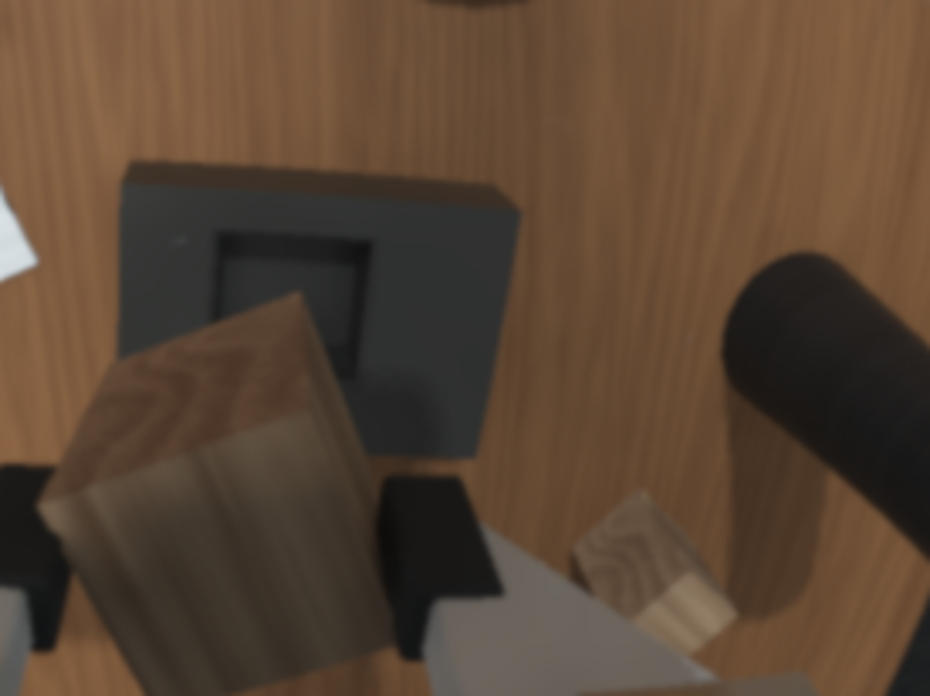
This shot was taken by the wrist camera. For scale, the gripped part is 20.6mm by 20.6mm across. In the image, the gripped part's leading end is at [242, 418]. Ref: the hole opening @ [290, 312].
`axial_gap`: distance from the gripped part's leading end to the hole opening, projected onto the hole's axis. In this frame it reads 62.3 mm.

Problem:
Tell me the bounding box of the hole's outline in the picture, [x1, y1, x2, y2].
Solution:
[211, 236, 373, 383]
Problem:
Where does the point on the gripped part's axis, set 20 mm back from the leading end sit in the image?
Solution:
[232, 511]
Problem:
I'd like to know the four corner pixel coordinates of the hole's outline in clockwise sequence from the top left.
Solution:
[219, 236], [373, 246], [356, 383], [211, 376]
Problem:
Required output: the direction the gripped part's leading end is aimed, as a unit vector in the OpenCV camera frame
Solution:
[0.05, -0.33, 0.94]
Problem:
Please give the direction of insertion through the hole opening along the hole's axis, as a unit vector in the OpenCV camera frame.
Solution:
[0.00, -0.43, 0.90]
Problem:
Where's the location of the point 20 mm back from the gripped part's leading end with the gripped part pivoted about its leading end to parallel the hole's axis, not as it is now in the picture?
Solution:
[244, 533]
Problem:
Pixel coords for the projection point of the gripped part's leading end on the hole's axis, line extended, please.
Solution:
[321, 530]
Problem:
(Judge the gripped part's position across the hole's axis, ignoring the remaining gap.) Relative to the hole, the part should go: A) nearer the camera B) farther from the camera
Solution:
B
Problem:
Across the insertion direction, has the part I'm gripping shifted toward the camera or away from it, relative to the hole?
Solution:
It has shifted toward the camera.
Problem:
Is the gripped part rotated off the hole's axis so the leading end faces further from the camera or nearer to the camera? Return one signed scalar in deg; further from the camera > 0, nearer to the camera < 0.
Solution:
6.6
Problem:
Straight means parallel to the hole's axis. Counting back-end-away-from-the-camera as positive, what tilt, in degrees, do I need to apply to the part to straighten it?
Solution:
6.6 degrees
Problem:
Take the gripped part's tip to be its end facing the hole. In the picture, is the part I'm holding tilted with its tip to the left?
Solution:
No
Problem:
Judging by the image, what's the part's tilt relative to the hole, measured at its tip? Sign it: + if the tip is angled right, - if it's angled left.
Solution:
2.2°
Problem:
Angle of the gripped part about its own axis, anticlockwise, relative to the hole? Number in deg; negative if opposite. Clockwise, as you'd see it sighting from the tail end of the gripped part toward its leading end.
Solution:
25.9
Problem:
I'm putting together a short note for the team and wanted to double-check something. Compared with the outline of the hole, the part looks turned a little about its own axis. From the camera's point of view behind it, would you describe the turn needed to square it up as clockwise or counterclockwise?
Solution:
Clockwise
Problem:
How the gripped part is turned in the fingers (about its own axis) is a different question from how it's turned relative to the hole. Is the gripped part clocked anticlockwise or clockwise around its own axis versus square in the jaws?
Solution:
Anticlockwise
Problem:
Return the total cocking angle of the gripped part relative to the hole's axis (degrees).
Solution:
6.9
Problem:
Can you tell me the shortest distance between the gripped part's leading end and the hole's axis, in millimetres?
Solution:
17
